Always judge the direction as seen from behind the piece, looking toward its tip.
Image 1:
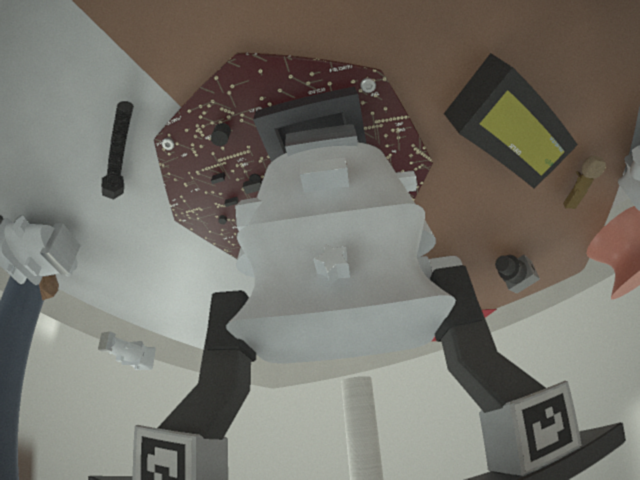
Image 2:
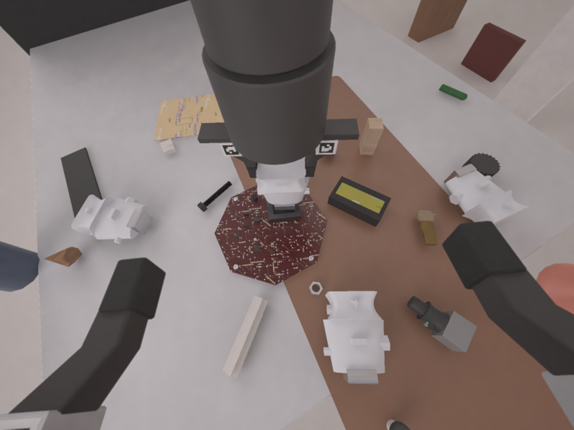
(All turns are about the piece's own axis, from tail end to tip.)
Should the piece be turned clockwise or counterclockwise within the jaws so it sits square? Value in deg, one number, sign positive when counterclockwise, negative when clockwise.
-2

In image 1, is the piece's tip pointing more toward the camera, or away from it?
Away

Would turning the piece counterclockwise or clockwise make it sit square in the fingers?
Clockwise
